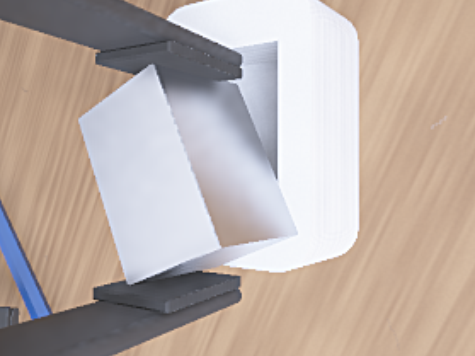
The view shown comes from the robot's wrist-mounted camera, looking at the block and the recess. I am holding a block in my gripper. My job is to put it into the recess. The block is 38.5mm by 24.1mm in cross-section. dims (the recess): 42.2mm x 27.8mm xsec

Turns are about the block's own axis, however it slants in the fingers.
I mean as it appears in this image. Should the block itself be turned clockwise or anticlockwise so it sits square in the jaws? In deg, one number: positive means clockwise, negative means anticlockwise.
24
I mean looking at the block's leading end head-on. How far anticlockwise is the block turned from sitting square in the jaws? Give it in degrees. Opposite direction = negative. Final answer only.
-24
